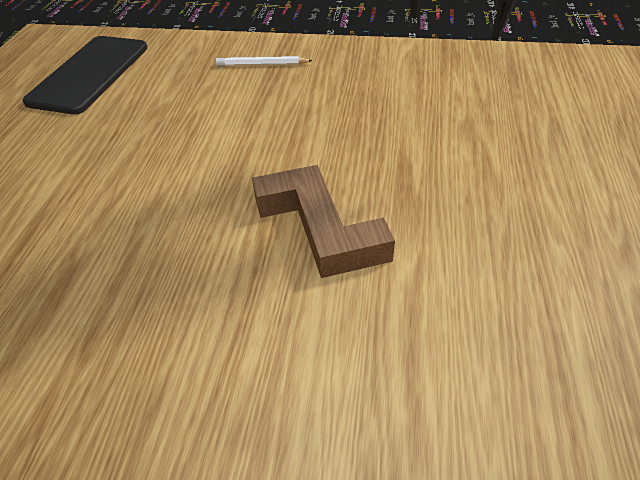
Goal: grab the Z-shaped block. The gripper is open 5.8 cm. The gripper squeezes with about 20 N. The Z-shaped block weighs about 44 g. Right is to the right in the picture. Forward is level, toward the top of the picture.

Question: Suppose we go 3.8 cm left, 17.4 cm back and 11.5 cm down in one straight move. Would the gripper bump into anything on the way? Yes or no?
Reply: Yes
